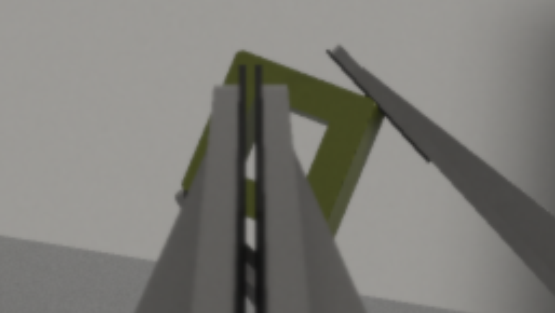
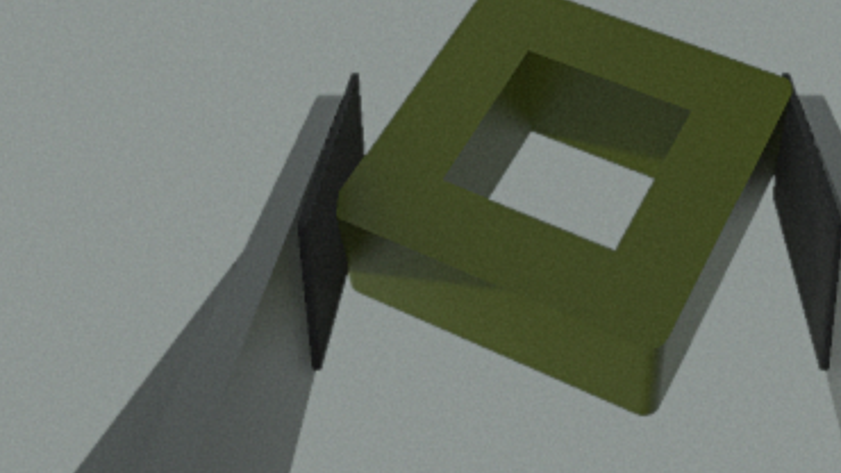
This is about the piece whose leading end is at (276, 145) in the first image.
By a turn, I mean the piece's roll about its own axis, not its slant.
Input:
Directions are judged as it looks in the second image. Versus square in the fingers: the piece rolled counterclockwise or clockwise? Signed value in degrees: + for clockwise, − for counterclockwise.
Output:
25.9
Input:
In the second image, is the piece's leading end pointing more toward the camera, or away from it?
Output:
Away
